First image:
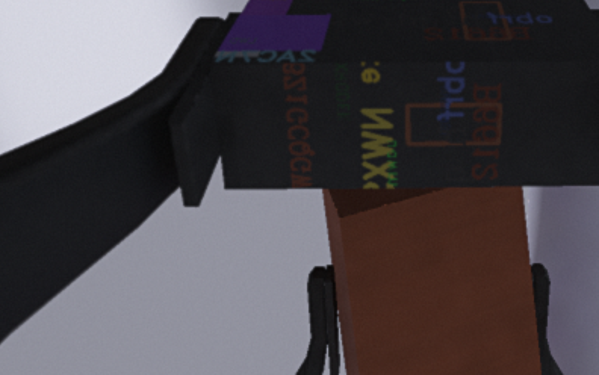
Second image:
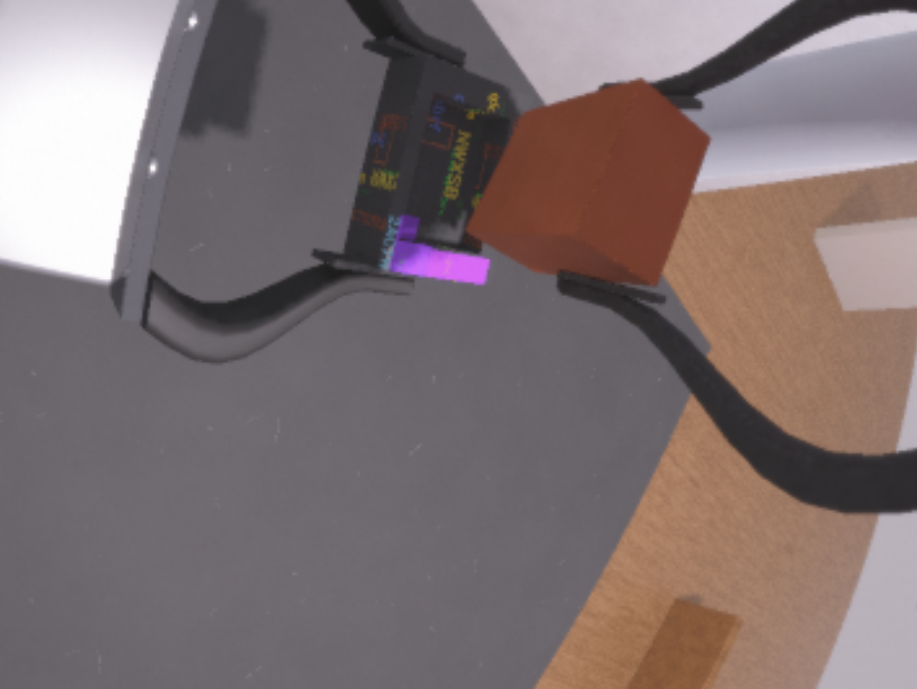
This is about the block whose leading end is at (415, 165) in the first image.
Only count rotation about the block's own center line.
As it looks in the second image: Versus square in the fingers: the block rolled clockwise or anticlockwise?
Clockwise
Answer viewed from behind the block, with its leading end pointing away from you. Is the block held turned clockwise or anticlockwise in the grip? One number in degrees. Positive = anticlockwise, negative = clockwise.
-18
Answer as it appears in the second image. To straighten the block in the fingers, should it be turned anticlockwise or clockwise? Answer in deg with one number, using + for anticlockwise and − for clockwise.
18
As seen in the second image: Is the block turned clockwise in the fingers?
Yes
